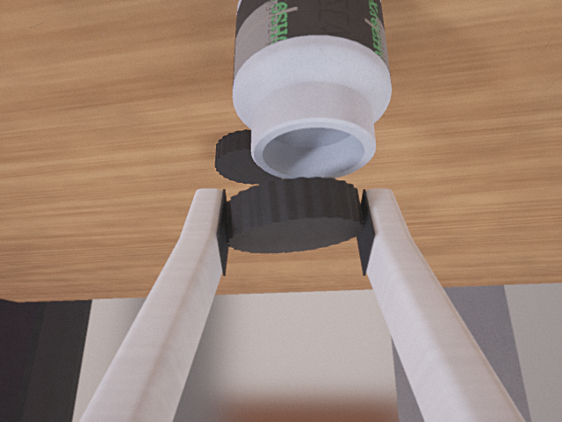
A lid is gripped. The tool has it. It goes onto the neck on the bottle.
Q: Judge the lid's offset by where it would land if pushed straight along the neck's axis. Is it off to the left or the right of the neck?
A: left
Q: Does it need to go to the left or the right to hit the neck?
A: right
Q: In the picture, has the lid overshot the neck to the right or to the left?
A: It has overshot to the left.
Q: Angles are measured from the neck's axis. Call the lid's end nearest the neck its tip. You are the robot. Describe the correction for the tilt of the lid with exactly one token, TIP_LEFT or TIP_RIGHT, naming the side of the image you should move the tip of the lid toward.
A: TIP_RIGHT
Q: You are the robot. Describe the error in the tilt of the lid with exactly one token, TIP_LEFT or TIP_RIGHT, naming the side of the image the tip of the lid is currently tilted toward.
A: TIP_LEFT
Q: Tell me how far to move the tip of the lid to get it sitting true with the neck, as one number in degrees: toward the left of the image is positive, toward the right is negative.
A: -6°
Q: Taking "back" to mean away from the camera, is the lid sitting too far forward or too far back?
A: too far back
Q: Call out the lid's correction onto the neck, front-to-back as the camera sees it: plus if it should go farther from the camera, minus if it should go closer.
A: -10 mm
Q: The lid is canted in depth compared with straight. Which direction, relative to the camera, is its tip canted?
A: Toward the camera
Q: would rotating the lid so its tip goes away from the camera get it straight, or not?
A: yes
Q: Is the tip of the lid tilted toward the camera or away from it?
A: toward
